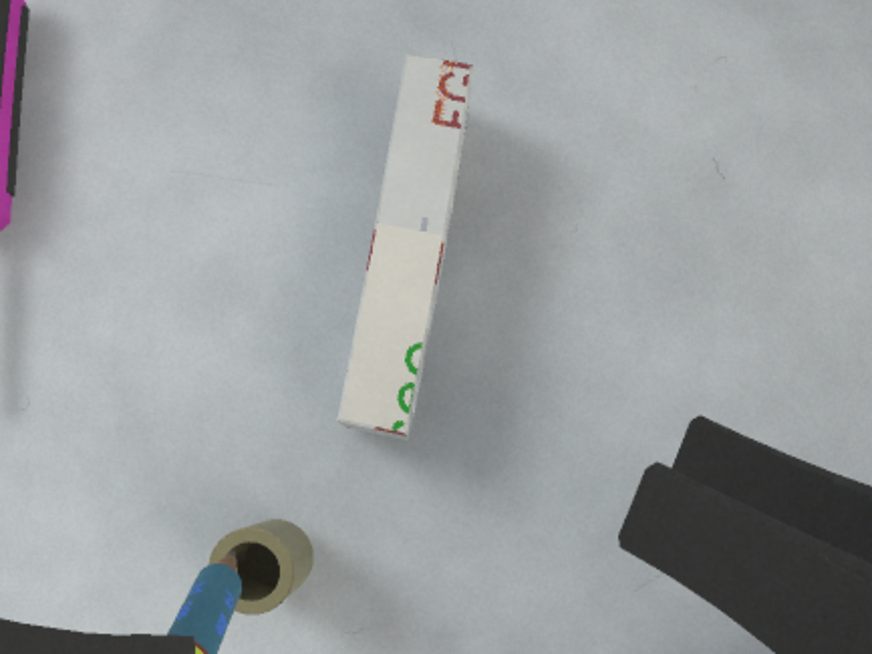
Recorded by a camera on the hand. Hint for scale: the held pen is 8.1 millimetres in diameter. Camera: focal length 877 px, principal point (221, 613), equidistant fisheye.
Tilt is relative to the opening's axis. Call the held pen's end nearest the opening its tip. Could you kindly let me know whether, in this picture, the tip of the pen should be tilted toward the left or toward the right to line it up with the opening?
The tip should be tilted toward the right.
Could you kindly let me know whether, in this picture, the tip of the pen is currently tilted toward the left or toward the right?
The tip is tilted toward the left.
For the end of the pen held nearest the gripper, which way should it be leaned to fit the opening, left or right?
left
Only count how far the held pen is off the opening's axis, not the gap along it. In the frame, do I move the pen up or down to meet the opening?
down
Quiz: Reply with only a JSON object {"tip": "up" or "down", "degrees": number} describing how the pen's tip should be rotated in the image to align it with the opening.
{"tip": "down", "degrees": 16}
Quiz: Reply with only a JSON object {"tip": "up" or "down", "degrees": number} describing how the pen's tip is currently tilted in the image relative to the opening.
{"tip": "up", "degrees": 16}
